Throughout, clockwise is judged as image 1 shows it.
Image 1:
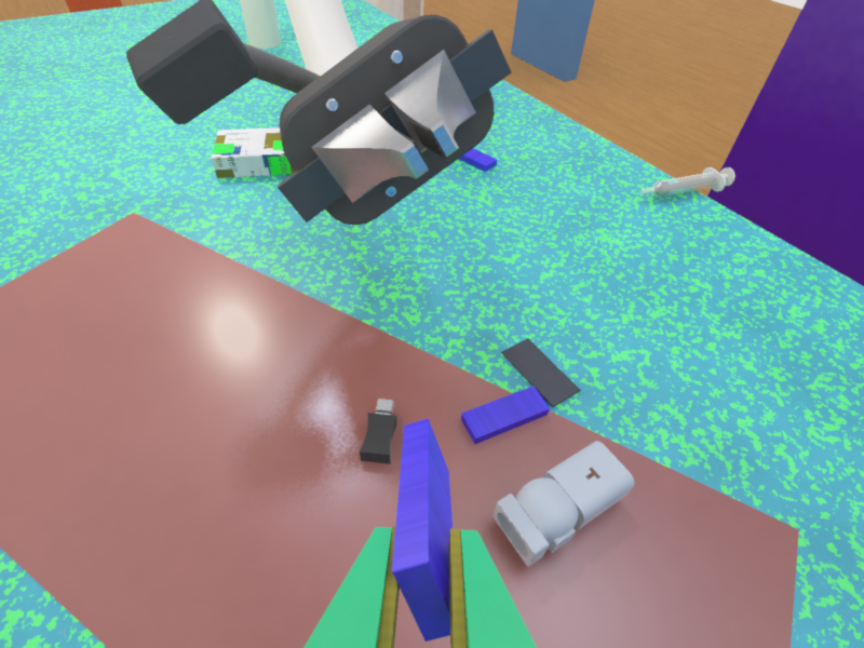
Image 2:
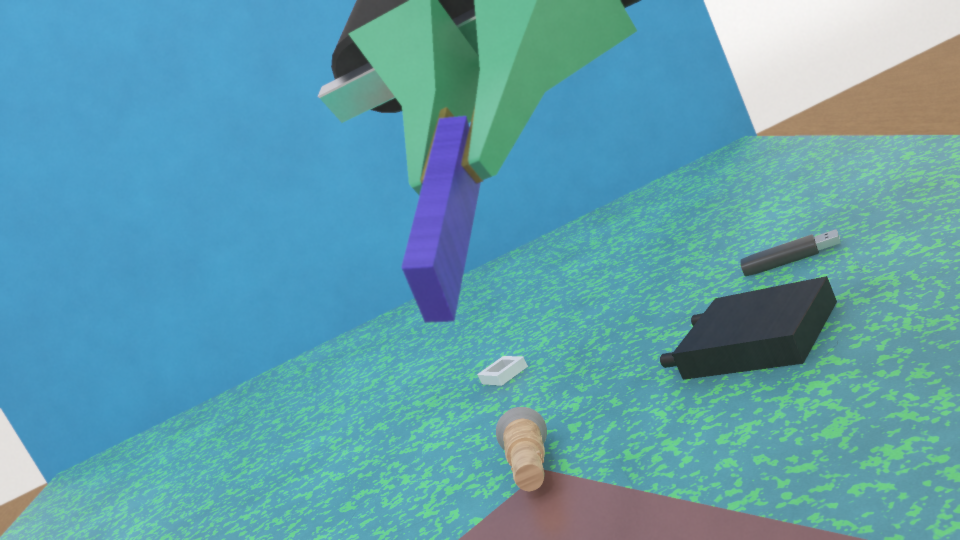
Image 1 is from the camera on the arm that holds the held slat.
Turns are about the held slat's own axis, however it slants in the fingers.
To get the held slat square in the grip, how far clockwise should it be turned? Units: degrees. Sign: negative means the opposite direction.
21
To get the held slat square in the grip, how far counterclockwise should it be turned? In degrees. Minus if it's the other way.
-21
